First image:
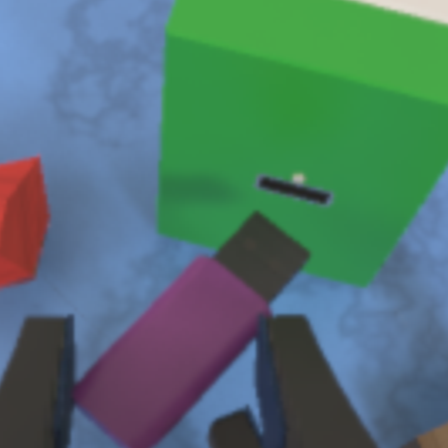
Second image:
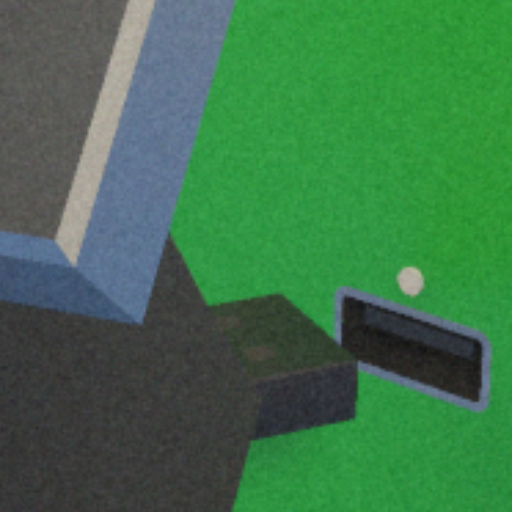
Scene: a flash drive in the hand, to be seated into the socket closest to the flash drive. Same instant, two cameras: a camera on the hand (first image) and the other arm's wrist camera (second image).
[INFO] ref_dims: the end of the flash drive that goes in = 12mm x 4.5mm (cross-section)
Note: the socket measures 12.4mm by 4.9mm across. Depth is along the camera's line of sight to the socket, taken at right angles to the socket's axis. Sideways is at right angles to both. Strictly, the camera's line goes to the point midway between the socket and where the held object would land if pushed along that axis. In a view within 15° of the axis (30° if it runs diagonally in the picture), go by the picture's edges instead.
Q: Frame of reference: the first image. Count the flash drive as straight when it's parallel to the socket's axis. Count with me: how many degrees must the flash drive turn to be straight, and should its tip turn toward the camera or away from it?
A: 2 degrees, toward the camera.

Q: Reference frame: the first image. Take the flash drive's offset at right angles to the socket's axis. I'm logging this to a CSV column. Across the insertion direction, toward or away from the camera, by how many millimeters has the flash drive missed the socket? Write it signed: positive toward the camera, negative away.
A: 3

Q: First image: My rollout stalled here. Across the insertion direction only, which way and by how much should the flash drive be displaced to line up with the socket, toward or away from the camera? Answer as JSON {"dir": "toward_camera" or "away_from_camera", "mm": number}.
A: {"dir": "away_from_camera", "mm": 3}

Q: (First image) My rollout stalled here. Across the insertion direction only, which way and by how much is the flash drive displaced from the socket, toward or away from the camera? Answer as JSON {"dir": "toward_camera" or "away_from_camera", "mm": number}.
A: {"dir": "toward_camera", "mm": 3}

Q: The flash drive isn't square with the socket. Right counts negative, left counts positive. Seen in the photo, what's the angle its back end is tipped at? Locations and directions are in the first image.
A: 26°

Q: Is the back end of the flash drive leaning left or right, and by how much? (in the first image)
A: Left, 26°

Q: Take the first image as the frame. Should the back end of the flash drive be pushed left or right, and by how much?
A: Right, 26°
